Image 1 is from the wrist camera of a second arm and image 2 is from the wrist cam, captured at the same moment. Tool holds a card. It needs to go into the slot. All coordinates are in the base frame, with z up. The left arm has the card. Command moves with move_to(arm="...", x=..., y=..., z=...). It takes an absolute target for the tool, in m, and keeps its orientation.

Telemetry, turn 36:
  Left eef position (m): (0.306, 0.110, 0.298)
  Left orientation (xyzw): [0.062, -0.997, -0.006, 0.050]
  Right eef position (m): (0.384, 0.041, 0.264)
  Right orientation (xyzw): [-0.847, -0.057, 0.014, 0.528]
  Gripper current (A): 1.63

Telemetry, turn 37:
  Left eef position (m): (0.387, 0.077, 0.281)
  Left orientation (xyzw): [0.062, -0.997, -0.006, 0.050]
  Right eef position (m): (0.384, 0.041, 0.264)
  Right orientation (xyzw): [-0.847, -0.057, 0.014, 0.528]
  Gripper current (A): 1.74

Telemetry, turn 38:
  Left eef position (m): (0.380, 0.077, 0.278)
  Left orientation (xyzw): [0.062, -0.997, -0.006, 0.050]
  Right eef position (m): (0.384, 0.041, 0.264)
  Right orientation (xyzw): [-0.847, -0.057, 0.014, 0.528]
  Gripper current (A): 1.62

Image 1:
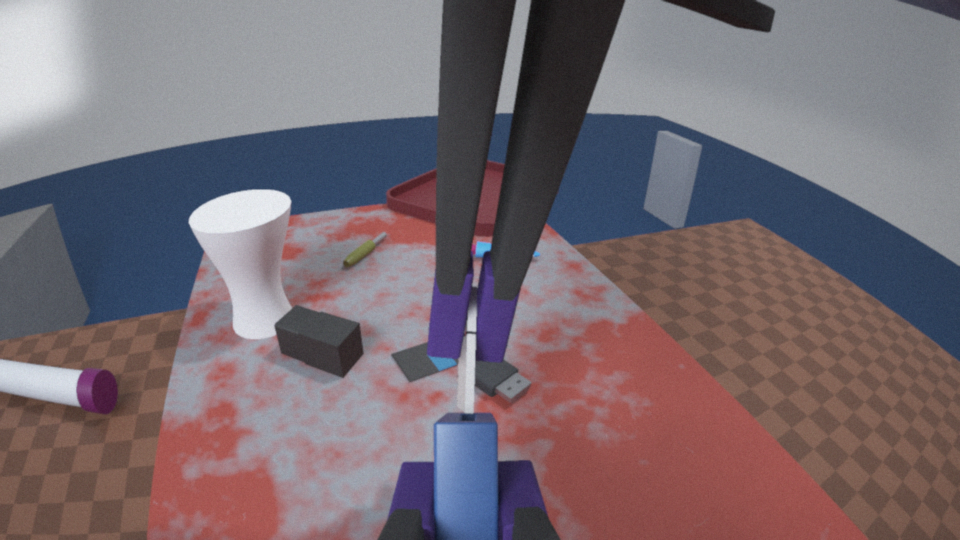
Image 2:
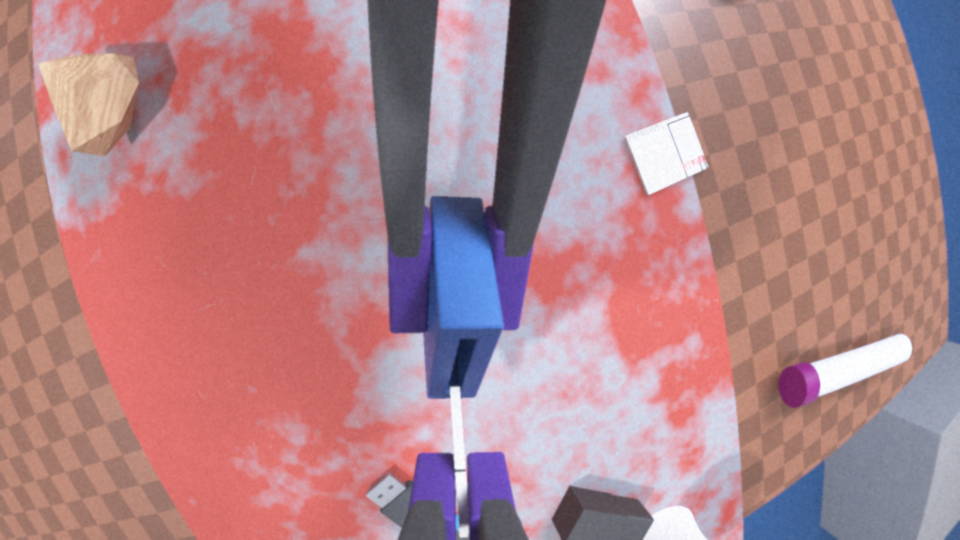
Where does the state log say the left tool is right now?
(0.380, 0.077, 0.278)
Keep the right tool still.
move_to(arm="right", x=0.384, y=0.041, z=0.264)
